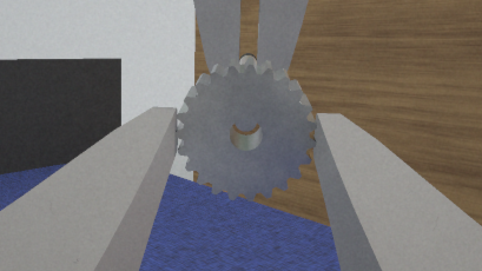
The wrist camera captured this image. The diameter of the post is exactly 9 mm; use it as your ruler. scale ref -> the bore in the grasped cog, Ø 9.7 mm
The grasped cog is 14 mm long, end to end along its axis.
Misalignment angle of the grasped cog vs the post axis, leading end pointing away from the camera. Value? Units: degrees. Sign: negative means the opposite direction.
-0.1
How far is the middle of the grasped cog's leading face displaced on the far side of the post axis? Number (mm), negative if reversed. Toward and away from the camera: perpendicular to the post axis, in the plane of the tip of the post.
-11
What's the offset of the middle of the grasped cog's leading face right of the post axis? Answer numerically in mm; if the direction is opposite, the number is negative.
0
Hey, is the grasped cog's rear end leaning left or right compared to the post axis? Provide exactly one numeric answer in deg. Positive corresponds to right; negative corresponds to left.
0.2
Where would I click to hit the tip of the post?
(245, 120)
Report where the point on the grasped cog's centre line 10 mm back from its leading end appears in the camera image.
(246, 130)
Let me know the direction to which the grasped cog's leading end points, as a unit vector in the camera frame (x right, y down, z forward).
[0.02, -0.16, 0.99]
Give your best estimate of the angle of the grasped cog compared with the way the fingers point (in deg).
6.0
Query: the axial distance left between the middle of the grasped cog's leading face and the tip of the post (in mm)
37
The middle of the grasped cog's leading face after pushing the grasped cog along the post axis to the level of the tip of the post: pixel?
(247, 94)
